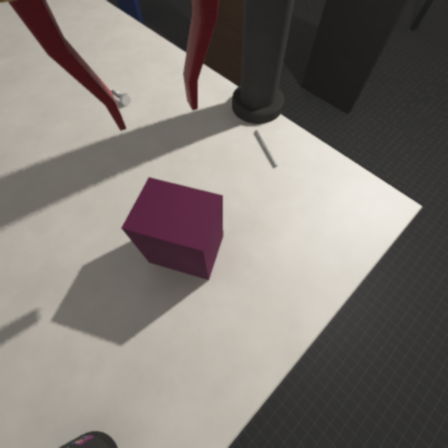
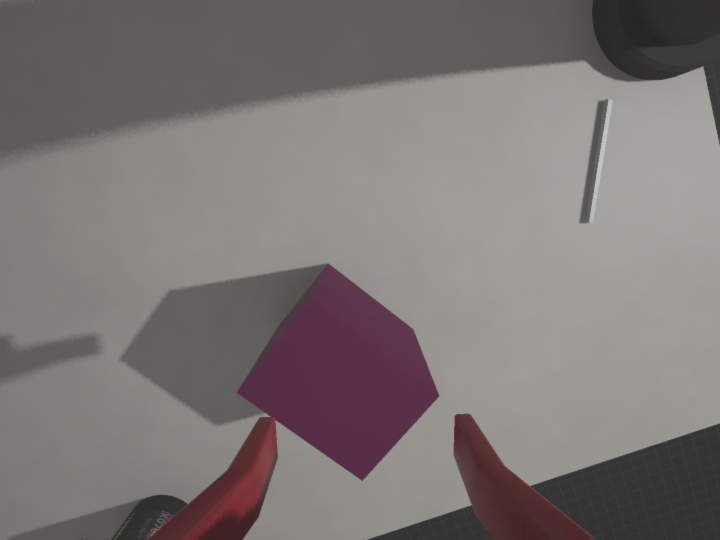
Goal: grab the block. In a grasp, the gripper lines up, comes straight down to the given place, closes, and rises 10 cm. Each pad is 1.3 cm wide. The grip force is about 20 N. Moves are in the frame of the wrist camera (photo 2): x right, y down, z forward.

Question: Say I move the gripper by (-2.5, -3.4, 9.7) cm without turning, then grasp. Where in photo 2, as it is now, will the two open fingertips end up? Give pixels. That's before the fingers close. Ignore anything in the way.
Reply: (268, 293) and (360, 291)

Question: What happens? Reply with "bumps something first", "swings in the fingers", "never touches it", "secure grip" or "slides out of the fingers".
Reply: slides out of the fingers

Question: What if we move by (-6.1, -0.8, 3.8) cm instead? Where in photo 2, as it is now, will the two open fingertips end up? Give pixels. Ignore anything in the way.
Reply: (134, 371) and (263, 369)

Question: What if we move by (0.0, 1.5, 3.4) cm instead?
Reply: (297, 439) and (430, 437)

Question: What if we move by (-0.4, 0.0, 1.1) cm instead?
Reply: (271, 423) and (433, 421)

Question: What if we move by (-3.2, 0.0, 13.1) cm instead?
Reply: (270, 345) and (349, 344)
